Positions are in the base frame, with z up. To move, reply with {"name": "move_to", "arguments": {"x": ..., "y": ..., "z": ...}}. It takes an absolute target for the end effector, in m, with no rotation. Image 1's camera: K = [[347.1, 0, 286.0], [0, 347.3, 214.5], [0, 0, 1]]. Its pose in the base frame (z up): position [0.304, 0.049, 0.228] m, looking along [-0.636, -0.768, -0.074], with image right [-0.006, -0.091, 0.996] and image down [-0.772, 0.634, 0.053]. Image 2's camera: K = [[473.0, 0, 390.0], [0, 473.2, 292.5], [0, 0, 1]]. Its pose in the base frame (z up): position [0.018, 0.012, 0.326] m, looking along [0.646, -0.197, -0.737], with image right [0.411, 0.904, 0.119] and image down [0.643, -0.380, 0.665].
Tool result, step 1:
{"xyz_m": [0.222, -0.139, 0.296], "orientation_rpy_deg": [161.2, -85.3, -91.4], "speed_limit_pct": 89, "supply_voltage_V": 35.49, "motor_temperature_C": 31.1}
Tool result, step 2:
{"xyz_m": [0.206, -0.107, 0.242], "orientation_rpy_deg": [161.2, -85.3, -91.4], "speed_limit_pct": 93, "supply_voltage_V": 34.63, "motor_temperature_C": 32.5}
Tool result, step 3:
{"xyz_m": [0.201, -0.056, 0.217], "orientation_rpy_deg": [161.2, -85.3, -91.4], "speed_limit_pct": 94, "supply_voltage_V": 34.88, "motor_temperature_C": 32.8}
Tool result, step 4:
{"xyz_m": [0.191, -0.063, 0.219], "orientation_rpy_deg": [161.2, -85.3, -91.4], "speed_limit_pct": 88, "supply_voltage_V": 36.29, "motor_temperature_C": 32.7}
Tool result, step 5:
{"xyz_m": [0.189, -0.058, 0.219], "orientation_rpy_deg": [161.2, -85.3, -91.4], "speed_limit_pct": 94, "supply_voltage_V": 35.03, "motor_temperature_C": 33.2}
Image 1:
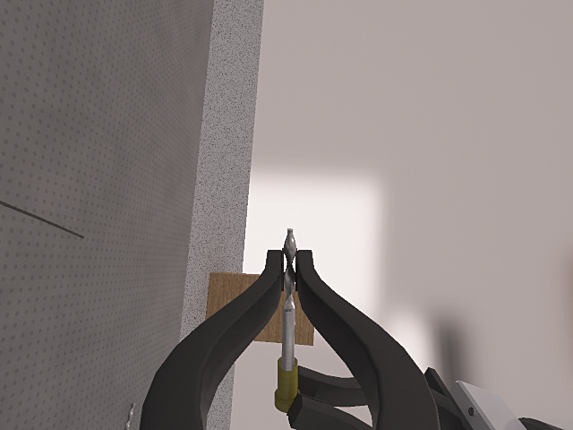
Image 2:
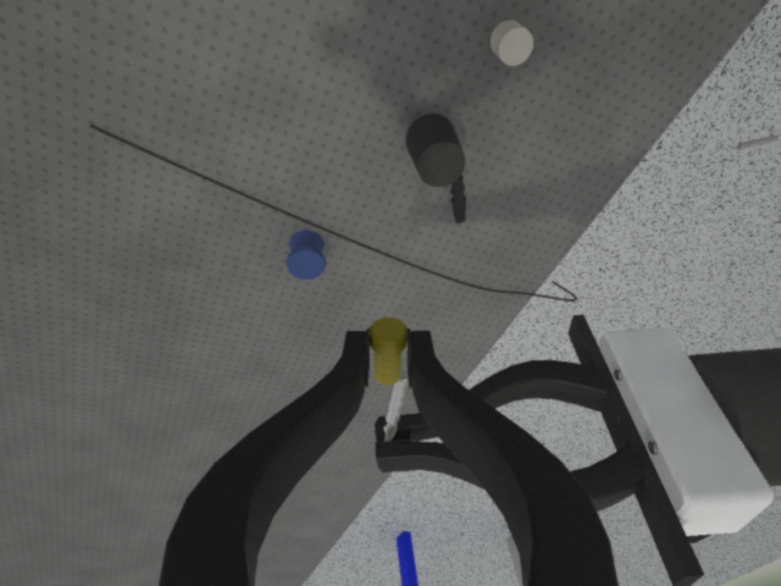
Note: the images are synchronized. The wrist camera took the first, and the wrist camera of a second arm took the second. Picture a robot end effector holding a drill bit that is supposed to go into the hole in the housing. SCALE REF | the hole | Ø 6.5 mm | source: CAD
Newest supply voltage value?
35.03 V
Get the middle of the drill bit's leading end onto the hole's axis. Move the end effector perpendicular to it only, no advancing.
{"name": "move_to", "arguments": {"x": 0.187, "y": -0.063, "z": 0.219}}
